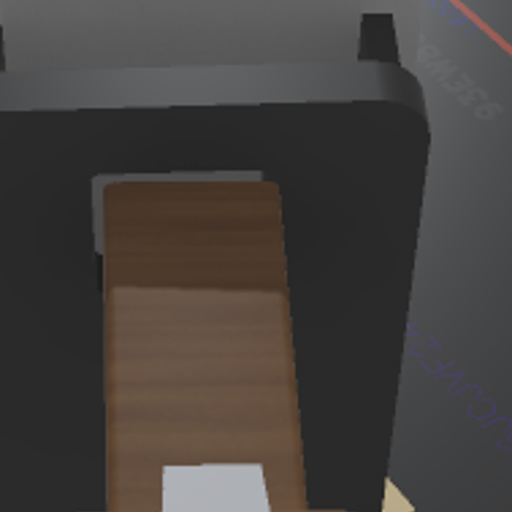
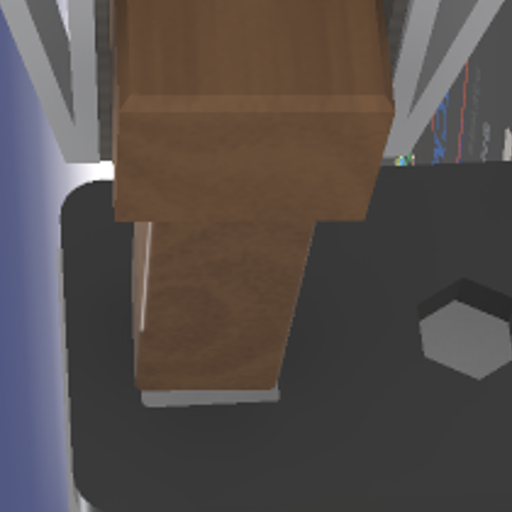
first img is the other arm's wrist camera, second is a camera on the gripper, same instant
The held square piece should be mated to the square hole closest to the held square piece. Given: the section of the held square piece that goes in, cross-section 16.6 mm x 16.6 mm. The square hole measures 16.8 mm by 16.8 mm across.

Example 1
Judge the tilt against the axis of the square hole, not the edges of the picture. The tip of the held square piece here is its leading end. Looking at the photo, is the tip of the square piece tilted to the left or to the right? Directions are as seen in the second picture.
To the left.
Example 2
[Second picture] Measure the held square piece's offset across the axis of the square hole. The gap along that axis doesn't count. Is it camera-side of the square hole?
No.
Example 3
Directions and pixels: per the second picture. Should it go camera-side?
Yes.
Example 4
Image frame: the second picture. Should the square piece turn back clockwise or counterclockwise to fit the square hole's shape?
counterclockwise
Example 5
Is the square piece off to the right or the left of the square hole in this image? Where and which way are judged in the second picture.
The left
